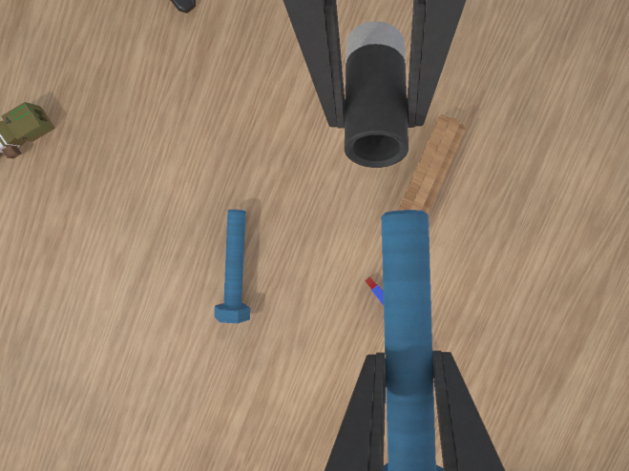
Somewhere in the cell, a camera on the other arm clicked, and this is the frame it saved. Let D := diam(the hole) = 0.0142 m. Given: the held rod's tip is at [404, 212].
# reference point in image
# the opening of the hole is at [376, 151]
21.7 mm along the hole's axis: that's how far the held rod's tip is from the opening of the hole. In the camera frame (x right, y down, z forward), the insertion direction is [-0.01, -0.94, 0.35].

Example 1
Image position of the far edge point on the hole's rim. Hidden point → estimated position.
[377, 164]
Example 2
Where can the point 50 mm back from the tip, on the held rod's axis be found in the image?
[409, 394]
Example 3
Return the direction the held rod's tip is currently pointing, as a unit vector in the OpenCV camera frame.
[-0.03, -1.00, 0.01]
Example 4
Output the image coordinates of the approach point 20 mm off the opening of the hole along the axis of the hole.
[377, 211]
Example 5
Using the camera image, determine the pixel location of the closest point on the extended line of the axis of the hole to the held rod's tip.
[377, 217]
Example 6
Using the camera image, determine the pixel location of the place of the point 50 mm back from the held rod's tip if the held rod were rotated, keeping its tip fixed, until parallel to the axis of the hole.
[410, 400]
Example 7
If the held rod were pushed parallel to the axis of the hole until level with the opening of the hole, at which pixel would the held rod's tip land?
[402, 145]
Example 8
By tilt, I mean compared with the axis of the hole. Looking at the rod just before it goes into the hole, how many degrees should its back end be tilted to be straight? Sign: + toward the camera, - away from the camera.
+20°
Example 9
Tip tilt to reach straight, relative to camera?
20° away from the camera.
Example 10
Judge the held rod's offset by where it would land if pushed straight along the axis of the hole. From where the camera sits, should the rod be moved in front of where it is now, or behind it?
behind
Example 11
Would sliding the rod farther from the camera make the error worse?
No
